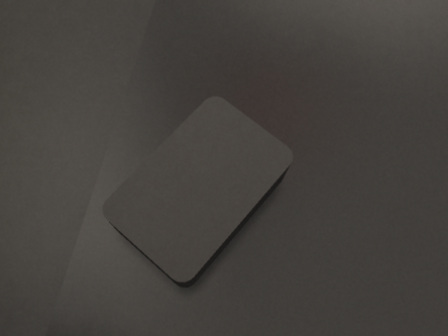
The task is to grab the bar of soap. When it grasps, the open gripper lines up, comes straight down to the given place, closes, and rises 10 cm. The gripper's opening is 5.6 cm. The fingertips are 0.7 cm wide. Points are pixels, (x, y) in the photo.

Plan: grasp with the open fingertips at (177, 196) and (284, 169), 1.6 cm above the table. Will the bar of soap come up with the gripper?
No.
